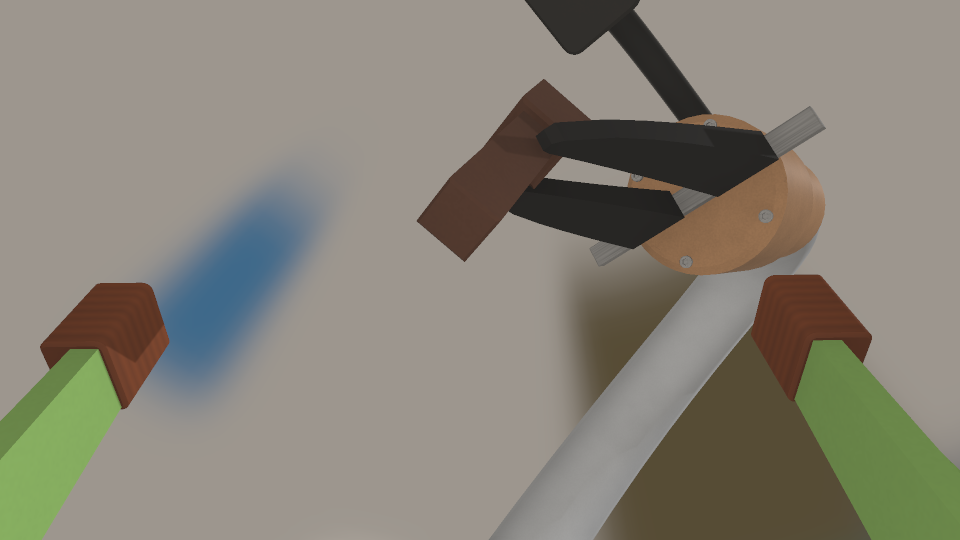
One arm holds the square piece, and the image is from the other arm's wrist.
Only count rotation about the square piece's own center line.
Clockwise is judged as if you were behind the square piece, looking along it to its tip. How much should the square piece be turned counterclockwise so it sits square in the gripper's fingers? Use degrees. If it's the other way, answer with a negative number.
10.6
